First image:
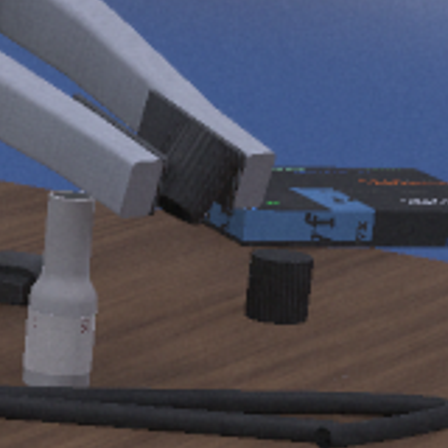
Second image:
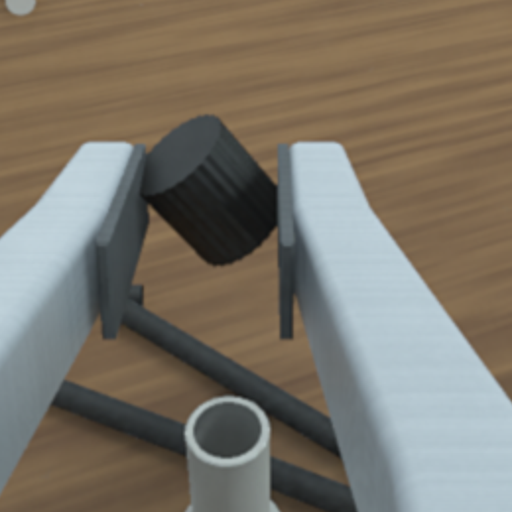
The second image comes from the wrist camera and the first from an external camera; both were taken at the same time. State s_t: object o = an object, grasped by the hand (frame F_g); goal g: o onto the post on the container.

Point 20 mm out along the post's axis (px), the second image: [223, 325]
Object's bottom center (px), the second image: [242, 225]
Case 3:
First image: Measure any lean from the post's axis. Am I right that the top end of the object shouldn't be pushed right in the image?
Yes
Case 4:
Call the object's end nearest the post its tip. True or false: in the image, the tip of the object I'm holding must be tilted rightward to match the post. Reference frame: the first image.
True
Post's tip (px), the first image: [72, 195]
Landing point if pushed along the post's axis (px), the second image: [243, 248]
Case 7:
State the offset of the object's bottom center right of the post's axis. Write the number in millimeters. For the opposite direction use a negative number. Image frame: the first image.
22.8
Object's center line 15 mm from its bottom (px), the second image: [187, 165]
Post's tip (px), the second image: [227, 429]
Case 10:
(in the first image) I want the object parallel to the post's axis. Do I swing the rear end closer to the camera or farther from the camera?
Closer
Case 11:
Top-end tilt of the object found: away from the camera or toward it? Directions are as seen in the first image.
The top end is tilted 23.7° away from the camera.
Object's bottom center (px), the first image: [168, 205]
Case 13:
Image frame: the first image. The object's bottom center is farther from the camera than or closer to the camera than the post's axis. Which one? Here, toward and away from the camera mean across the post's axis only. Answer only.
Closer
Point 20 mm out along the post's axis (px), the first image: [79, 114]
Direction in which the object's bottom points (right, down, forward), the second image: [0.57, 0.68, 0.47]
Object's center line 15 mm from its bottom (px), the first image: [201, 151]
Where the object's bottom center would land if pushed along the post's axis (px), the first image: [165, 226]
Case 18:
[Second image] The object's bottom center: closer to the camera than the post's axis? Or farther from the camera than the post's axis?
Farther
